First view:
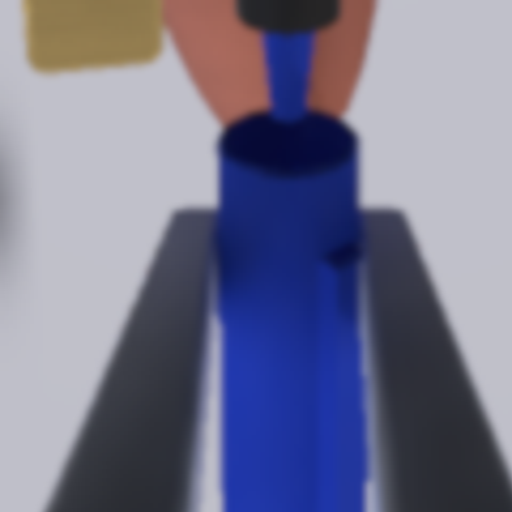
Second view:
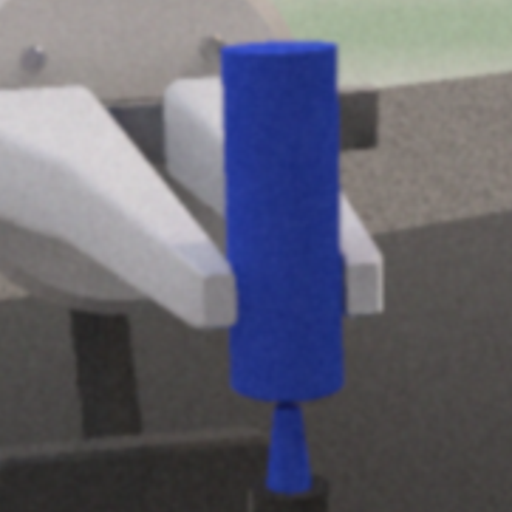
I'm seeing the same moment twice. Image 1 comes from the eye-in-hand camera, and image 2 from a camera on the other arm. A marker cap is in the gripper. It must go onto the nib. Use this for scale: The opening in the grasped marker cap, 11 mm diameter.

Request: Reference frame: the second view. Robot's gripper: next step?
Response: It's lined up and straight, so guide it straight on.
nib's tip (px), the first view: (288, 112)
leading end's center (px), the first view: (288, 138)
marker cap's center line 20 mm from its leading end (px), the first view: (288, 336)
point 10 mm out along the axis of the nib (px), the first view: (288, 213)
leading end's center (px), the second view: (287, 385)
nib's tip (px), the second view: (287, 406)
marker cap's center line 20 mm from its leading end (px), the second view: (282, 215)
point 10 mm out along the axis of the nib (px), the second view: (285, 322)
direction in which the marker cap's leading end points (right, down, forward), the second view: [0.05, 0.98, 0.19]
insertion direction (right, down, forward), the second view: [0.05, 0.98, 0.19]
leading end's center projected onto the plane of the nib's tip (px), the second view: (287, 406)
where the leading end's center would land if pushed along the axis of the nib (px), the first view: (288, 112)
